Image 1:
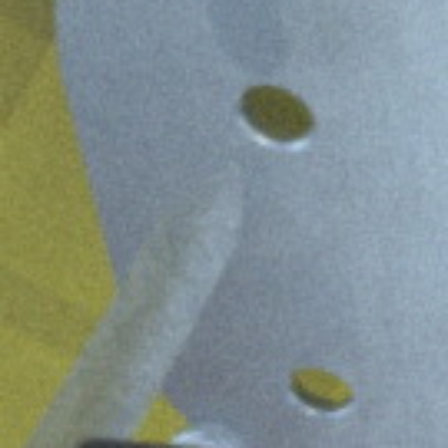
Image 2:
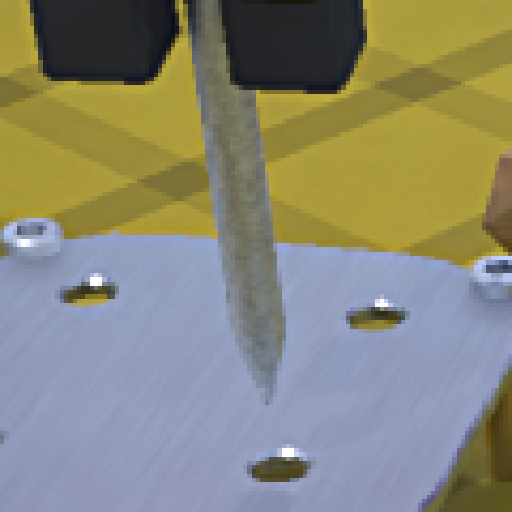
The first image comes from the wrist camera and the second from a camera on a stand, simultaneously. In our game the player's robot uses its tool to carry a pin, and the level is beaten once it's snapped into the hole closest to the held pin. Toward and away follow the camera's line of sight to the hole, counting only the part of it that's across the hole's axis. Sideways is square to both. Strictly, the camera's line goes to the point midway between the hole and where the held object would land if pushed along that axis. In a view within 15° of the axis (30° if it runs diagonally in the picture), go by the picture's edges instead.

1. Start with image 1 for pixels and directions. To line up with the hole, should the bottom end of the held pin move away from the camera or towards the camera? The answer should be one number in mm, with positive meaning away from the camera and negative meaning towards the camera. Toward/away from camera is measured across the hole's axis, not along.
1.0
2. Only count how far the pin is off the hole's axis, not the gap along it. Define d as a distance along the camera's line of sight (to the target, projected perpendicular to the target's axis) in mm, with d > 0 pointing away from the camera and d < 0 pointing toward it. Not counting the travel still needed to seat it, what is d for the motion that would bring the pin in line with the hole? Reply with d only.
1.0
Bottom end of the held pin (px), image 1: (238, 163)
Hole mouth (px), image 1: (274, 117)
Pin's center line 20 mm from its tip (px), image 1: (139, 336)
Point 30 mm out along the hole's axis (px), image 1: (120, 375)
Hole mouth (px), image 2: (279, 465)
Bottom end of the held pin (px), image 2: (268, 402)
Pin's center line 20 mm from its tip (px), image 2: (242, 214)
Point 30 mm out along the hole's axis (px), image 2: (251, 184)
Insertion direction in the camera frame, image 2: [0.00, 0.86, 0.51]
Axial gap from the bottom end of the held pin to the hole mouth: 7.6 mm
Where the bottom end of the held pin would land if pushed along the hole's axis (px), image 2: (275, 471)
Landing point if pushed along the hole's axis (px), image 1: (273, 106)
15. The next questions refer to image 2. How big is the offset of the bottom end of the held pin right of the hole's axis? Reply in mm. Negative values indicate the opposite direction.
-0.4
